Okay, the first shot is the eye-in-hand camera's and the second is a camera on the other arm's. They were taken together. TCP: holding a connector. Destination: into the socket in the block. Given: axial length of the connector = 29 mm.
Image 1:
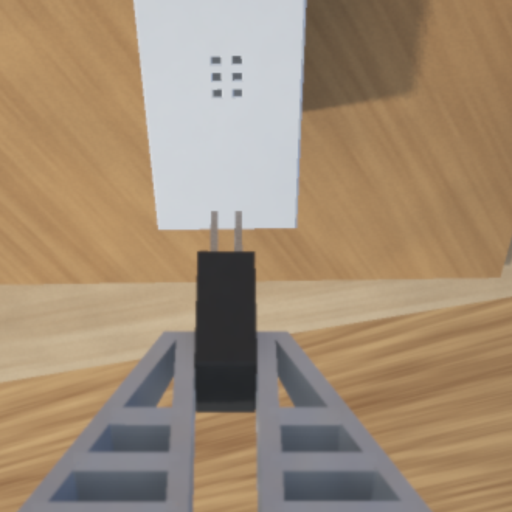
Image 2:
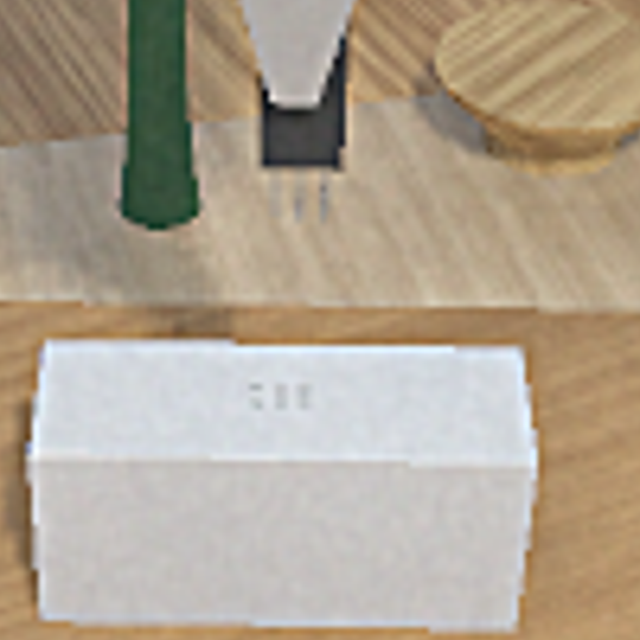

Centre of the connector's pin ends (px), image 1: (226, 230)
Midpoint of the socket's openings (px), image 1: (227, 77)
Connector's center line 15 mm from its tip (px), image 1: (226, 308)
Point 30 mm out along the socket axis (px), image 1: (226, 202)
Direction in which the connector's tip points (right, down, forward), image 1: [-0.01, -0.74, 0.67]
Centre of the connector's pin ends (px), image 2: (299, 210)
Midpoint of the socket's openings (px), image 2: (280, 395)
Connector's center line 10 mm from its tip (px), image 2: (301, 150)
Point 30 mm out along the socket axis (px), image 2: (285, 233)
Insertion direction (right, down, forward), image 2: [0.00, 0.76, 0.65]
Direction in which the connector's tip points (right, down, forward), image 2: [0.00, 0.76, 0.65]
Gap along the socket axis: 34 mm
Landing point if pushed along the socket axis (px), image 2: (292, 395)
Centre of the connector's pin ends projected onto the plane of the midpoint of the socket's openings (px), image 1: (226, 86)

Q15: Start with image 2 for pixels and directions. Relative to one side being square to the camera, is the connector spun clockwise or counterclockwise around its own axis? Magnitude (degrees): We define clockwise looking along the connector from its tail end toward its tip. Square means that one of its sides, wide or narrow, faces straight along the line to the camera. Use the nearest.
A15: Unclear from this view: somewhere between 20.0 degrees clockwise and 25.0 degrees counterclockwise. A closer look or another angle would help.

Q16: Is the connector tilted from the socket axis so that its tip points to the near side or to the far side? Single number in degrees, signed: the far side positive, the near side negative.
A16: 0.0

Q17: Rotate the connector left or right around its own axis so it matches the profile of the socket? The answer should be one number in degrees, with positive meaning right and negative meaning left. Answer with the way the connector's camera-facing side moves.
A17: 1.5

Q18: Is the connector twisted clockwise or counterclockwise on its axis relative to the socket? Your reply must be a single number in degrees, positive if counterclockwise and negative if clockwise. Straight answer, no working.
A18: -1.5

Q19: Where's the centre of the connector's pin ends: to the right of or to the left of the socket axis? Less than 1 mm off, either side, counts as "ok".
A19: Right

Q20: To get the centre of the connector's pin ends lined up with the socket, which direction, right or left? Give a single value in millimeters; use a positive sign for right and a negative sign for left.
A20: -2
